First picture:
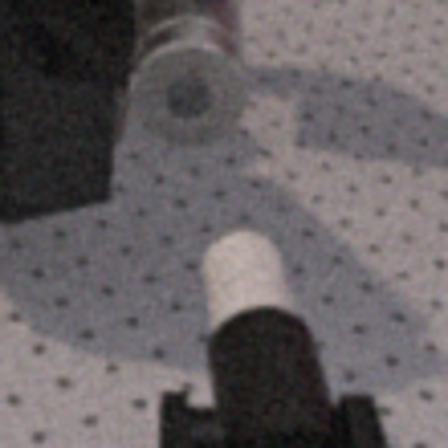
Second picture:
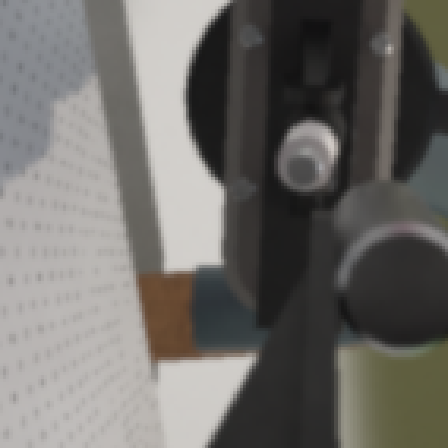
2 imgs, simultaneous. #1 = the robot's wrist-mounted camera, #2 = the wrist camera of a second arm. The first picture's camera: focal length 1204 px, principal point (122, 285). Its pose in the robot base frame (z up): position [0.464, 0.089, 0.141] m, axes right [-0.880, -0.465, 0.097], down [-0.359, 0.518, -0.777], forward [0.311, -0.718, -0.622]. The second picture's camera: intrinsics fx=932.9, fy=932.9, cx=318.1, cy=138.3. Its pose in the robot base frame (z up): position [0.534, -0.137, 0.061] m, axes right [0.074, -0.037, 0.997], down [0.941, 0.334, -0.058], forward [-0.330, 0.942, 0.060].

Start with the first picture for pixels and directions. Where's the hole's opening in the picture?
(188, 98)

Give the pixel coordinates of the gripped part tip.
(236, 242)

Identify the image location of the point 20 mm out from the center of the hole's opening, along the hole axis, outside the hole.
(189, 190)

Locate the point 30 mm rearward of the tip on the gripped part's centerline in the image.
(276, 417)

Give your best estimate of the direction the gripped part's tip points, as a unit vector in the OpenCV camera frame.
[-0.03, -0.53, 0.85]

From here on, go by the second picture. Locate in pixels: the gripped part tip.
(302, 170)

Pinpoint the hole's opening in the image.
(382, 229)

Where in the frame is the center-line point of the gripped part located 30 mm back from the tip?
(314, 135)

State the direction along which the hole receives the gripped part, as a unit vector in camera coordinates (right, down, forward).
[0.01, 0.10, -0.99]

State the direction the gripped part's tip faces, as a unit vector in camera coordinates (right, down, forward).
[-0.05, 0.17, -0.98]

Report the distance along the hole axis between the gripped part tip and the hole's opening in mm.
13 mm

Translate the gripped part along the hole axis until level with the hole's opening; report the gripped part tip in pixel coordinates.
(301, 184)

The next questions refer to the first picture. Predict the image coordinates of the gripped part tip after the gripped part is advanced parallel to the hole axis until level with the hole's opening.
(232, 182)

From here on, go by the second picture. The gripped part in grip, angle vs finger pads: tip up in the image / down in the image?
down

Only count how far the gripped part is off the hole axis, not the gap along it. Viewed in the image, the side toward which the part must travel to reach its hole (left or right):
Right

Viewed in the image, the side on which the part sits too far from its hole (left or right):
Left

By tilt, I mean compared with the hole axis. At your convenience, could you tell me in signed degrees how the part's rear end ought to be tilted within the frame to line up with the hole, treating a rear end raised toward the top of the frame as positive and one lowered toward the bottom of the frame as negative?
-4°

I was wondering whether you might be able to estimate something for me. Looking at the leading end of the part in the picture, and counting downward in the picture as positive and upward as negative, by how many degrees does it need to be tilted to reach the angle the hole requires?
-4°

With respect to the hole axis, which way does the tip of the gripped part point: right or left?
left

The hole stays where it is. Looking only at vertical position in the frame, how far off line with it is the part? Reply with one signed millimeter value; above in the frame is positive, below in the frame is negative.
+6 mm

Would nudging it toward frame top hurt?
Yes

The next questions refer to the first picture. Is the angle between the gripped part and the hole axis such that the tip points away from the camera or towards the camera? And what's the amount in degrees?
away, 3 deg

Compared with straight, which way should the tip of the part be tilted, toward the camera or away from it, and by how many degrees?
Toward the camera, 3°
